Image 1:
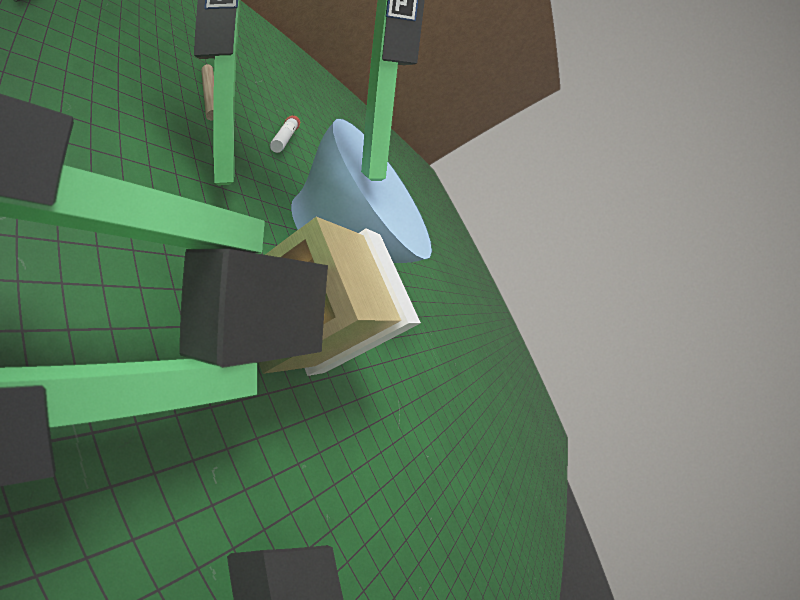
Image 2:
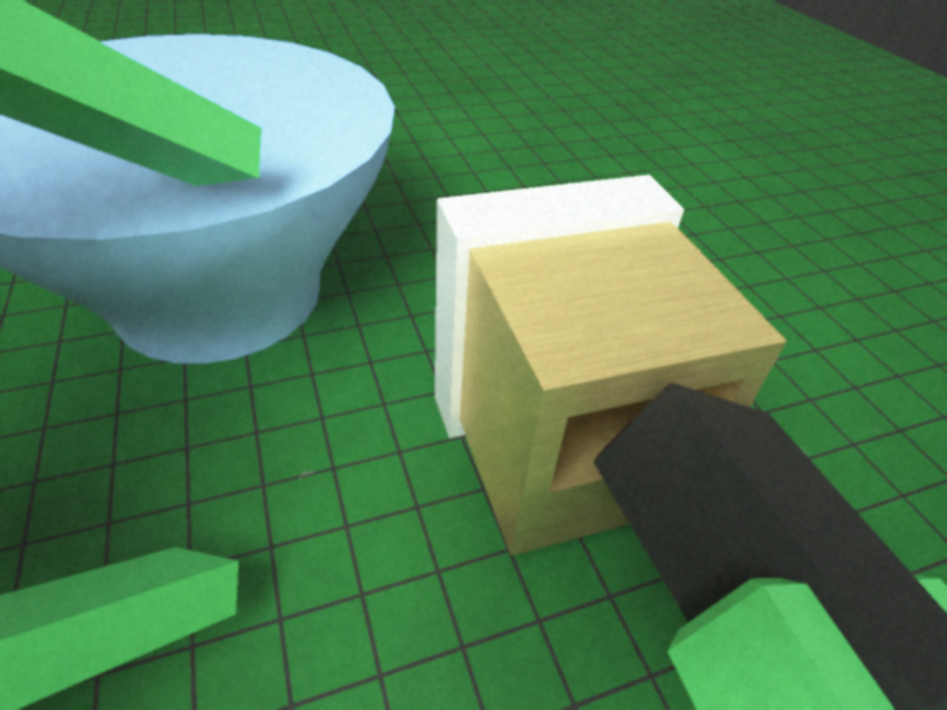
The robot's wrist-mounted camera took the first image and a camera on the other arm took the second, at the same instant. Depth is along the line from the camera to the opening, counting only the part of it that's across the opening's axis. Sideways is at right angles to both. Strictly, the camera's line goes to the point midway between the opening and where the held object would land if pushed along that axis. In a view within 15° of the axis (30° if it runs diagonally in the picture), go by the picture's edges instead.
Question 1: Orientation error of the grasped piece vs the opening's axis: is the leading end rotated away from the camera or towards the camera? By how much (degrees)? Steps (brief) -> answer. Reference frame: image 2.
If it were straight, the grasped piece would be seen about 63° from end-on
It's seen about 64° from end-on
Its rear end leans 64 - 63 = 1° away from the camera, so its leading end points towards the camera
Answer: 1° towards
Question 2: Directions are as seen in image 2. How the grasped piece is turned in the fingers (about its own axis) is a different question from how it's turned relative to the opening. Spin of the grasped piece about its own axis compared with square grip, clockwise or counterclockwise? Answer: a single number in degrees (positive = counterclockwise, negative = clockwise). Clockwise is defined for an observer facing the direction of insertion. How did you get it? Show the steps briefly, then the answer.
Across its leading end, its midline runs from (648, 462) to (716, 398)
Square in the fingers, that would run from (650, 462) to (714, 398)
So it's rolled about 3° clockwise
Answer: -3
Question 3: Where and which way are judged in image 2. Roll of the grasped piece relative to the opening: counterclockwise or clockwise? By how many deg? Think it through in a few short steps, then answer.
Across its leading end, its midline runs from (648, 462) to (716, 398)
Matched to the opening, that would run from (668, 460) to (696, 399)
So it's rolled about 32° clockwise
Answer: 32° clockwise
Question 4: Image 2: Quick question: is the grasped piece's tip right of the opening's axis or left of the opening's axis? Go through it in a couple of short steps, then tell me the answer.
Leading end at (681, 431), opening at (643, 437)
Gap along the axis ≈ 0.9 mm
Pushed straight in, it lands at (679, 428)
Its miss has a component of 34.7 px right
Scale that way ≈ 5.16 px/mm
Offset = 34.7 / 5.16 = 6.7 mm
Answer: right
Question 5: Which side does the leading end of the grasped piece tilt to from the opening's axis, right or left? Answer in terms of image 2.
left
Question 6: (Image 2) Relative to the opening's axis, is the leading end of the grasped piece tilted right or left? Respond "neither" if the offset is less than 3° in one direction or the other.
neither
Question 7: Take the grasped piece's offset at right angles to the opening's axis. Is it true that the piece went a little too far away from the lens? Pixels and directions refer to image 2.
Yes
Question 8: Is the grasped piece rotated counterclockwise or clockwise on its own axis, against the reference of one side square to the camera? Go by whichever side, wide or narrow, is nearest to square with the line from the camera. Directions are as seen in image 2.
counterclockwise
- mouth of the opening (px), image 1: (299, 290)
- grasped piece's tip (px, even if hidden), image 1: (304, 306)
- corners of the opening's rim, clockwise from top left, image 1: (267, 266), (305, 238), (335, 317), (293, 341)
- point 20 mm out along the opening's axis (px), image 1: (266, 286)
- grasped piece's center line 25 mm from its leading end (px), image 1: (264, 306)
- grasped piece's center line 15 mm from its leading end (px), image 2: (727, 493)
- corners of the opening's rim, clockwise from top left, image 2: (567, 417), (744, 379), (704, 454), (548, 492)
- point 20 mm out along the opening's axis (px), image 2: (699, 525)
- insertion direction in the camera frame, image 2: [-0.30, -0.68, 0.67]
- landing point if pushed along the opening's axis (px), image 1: (305, 306)
